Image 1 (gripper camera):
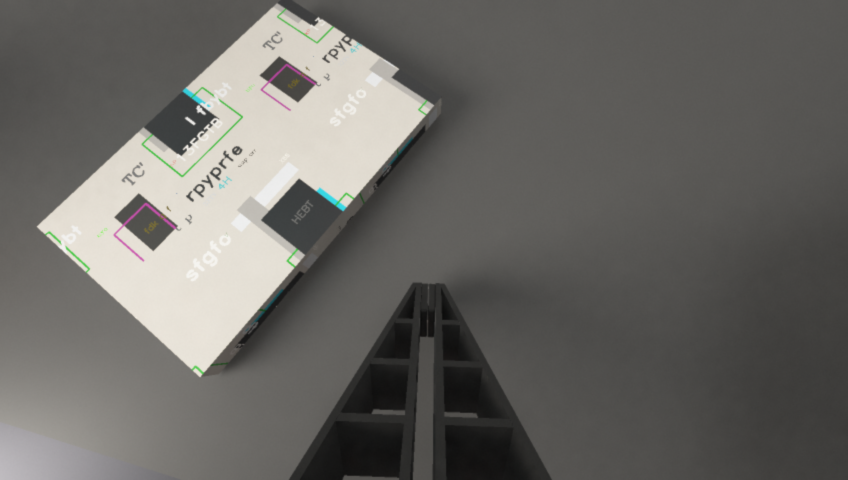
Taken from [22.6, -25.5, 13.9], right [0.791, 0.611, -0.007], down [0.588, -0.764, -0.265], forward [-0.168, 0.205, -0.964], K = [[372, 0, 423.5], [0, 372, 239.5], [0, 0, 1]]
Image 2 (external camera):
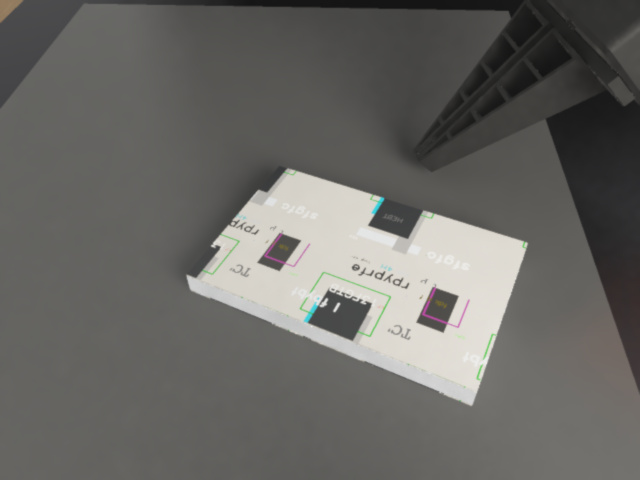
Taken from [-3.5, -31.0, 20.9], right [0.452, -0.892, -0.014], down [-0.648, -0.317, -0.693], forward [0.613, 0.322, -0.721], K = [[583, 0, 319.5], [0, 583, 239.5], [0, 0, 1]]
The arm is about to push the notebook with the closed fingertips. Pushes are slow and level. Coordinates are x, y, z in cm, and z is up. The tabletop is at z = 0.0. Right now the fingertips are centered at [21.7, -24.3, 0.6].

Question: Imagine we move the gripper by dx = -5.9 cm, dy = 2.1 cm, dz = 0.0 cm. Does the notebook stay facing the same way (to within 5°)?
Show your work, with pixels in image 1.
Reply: The push goes from [428, 296] to [341, 162].
In image 1, it goes mostly up.
The center of mass is at [255, 165].
The push's line passes right of the center of mass.
Pushing up, right of the center of mass, turns it counterclockwise.
Answer: No
